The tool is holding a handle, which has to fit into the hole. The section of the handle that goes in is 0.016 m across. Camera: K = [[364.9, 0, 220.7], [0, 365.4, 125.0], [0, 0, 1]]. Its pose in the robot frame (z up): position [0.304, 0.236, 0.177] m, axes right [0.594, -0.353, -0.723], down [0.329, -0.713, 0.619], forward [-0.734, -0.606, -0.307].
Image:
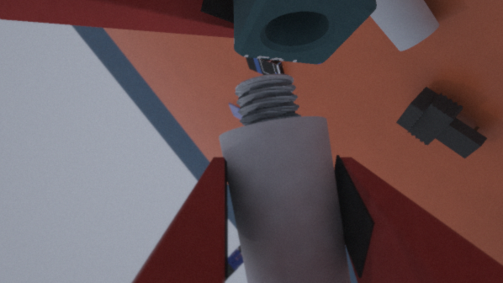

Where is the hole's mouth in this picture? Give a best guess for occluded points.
(297, 34)
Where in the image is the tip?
(263, 83)
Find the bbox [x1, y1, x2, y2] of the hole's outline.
[265, 14, 329, 50]
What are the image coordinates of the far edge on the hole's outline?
(296, 50)
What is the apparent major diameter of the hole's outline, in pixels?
65 px
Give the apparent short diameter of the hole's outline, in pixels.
34 px
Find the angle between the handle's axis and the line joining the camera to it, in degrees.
74.3 deg
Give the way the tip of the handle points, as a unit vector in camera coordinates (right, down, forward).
[-0.14, -0.97, 0.18]
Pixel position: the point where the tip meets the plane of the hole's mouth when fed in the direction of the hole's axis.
(262, 40)
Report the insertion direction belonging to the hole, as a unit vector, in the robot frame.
[-0.55, 0.48, -0.69]
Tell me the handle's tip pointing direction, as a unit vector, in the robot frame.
[-0.54, 0.64, -0.55]
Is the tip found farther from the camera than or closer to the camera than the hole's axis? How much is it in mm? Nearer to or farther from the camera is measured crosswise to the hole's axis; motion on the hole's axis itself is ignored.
farther, 1.6 mm
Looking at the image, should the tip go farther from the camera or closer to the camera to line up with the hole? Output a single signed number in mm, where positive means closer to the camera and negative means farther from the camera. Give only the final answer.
1.6
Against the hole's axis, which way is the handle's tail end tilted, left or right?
right
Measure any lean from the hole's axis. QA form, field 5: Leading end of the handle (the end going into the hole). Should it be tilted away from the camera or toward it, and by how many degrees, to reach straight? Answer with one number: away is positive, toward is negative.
9.6°
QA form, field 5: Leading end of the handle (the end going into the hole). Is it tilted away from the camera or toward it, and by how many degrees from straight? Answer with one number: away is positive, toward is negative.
-9.6°
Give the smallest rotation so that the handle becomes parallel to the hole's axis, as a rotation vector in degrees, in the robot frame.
[-10, -4, 5]
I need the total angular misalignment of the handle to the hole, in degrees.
11.7 deg
